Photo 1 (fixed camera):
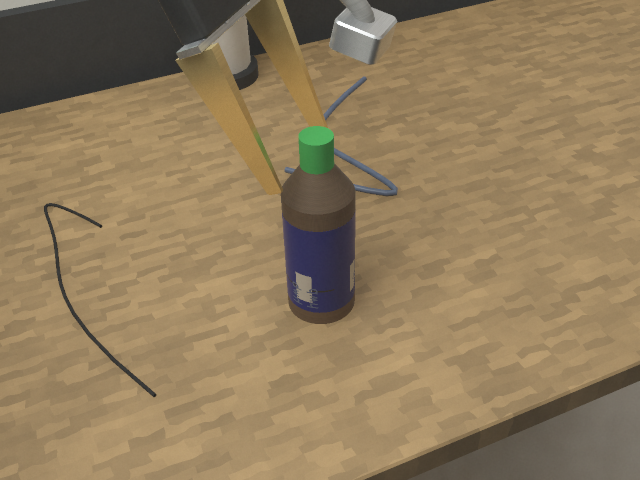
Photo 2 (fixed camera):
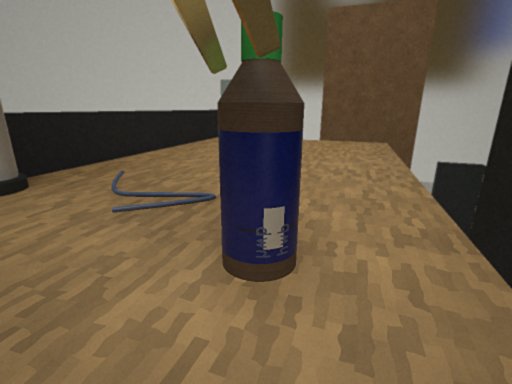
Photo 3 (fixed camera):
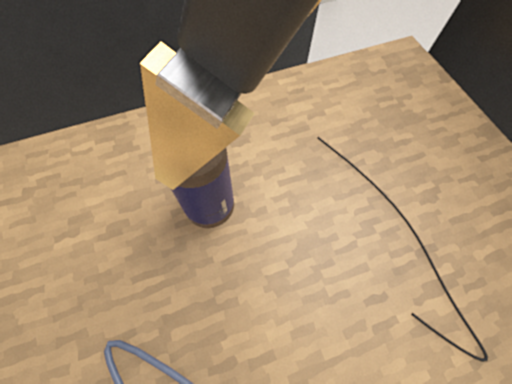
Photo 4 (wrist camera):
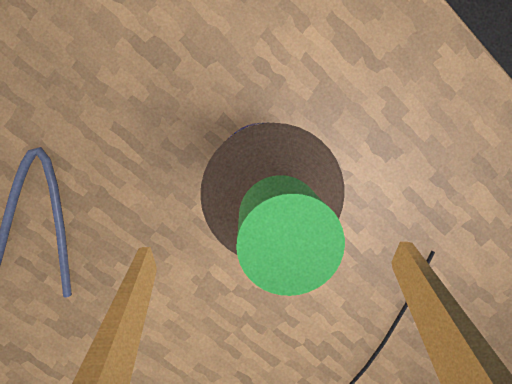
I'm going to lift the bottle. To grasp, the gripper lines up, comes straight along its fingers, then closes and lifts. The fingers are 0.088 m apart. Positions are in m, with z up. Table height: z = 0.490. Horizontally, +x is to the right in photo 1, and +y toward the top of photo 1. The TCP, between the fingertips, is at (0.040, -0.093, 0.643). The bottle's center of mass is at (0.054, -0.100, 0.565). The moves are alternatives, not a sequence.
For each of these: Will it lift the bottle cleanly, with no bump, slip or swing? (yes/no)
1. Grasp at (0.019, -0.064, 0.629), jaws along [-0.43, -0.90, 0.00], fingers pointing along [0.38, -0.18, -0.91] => no
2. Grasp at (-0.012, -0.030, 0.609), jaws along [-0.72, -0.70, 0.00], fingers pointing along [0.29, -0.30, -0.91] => no
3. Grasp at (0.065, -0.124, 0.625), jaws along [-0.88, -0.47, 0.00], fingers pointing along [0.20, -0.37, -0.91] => yes
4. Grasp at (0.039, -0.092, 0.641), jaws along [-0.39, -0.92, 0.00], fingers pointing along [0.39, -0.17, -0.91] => no
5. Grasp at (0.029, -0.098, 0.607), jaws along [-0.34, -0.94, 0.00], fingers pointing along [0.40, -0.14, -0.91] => no
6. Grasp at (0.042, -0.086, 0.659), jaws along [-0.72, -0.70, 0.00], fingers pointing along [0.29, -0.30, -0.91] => no
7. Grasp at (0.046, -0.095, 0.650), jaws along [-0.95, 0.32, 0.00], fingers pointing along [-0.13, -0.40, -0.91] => yes
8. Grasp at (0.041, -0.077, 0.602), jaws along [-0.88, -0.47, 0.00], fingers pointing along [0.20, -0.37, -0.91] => no
